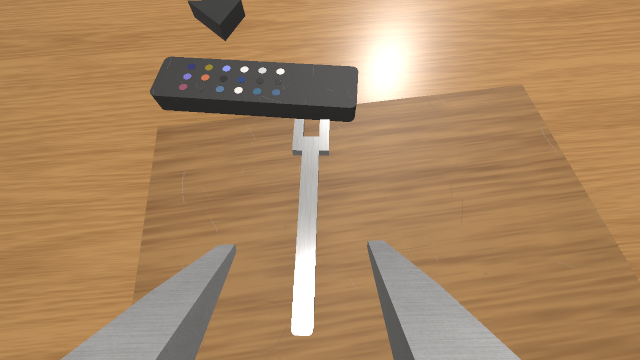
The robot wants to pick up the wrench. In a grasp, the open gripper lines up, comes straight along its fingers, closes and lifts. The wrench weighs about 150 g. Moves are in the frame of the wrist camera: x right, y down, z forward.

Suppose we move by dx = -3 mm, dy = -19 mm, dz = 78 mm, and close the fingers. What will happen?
It's held firmly, and lifts cleanly.

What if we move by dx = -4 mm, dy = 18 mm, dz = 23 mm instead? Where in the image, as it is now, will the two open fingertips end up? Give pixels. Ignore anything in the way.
[240, 271] and [352, 268]

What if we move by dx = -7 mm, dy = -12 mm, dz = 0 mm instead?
[221, 220] and [352, 217]
